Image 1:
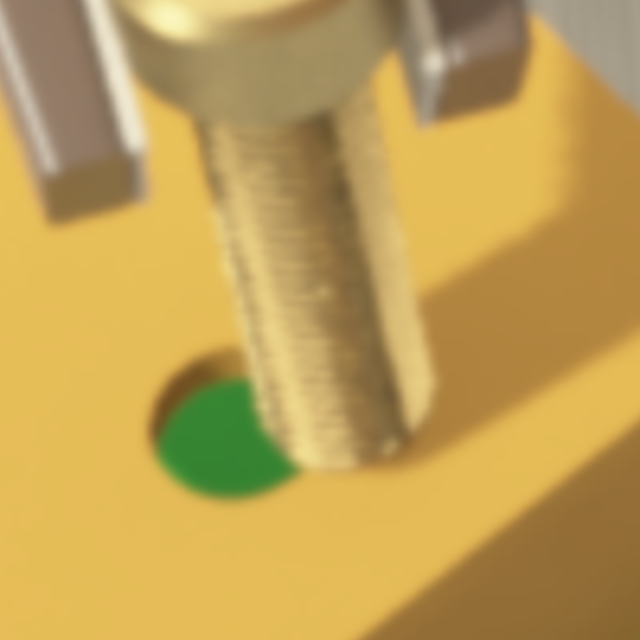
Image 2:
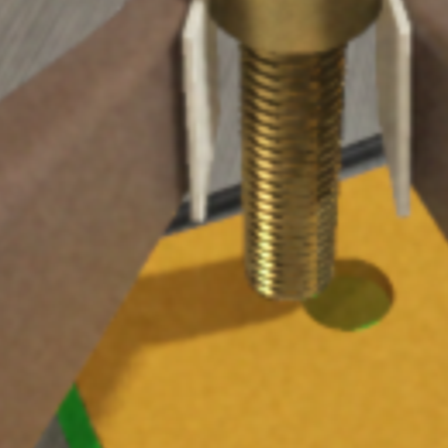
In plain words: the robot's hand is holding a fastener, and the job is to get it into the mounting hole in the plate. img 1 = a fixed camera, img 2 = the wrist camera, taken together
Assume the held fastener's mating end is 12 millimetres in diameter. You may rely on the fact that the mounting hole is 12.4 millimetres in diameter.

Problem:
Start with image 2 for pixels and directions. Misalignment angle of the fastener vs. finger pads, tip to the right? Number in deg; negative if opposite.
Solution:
-2
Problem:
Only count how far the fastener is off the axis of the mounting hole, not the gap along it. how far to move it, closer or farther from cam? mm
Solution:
closer, 1.9 mm
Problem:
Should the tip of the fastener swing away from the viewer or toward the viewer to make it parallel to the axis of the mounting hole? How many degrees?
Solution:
0°
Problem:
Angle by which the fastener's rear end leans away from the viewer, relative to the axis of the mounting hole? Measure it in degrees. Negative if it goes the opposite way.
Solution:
0
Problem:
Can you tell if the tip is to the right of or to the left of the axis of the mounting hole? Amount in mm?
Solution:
left, 7.6 mm
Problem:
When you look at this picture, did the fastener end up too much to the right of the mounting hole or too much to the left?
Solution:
left
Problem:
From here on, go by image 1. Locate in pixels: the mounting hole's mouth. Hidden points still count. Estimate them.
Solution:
[237, 422]
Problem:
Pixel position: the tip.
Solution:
[347, 402]
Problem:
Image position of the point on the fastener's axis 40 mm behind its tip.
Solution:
[276, 74]
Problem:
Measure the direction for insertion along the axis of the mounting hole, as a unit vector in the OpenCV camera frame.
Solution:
[0.11, 0.58, 0.80]
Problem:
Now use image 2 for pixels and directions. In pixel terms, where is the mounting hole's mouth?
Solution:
[346, 293]
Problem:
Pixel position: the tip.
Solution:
[288, 269]
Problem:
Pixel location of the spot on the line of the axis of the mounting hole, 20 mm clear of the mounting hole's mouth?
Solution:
[354, 199]
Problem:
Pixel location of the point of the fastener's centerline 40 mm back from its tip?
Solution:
[292, 51]
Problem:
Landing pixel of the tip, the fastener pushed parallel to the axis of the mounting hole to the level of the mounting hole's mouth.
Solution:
[288, 280]
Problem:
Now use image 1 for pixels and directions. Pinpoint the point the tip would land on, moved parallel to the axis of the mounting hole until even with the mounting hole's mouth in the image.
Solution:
[351, 420]
